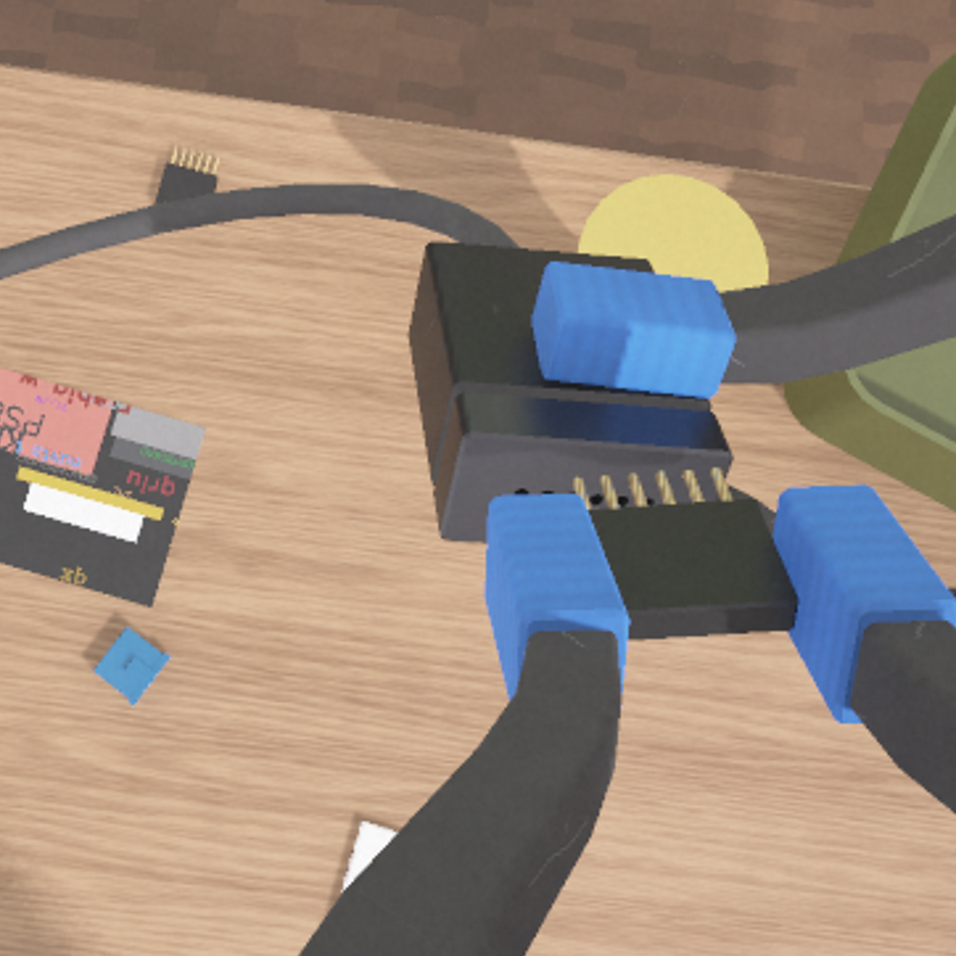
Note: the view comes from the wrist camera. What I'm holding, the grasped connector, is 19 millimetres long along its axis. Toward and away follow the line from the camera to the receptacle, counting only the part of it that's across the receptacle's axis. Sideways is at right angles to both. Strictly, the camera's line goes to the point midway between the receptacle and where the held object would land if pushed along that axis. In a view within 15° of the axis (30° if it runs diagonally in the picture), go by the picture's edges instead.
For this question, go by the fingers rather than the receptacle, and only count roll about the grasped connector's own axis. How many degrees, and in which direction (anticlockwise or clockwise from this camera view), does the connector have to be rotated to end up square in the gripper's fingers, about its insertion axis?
3°, clockwise

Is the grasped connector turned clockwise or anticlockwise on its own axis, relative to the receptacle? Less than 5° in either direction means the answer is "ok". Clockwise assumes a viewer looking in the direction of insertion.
Anticlockwise

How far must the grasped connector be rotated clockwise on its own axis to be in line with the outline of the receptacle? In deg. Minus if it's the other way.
+11

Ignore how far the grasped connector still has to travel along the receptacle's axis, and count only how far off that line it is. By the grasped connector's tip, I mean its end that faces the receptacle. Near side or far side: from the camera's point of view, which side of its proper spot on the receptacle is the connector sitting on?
Near side

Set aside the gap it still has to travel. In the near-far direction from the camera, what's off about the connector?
It's too near the camera.

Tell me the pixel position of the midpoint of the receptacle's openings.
(584, 499)

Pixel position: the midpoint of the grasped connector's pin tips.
(646, 476)

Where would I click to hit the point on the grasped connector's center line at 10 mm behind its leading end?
(671, 548)

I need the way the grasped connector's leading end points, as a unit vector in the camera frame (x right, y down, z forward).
[0.00, -0.59, 0.81]

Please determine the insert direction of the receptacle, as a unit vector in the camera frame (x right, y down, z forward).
[0.00, -0.60, 0.80]

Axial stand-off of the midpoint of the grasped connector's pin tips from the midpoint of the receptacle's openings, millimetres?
5.7 mm

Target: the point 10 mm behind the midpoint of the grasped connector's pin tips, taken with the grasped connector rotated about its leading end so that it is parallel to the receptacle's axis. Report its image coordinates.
(671, 549)

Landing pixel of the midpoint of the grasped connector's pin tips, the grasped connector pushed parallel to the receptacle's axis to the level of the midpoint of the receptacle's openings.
(633, 438)
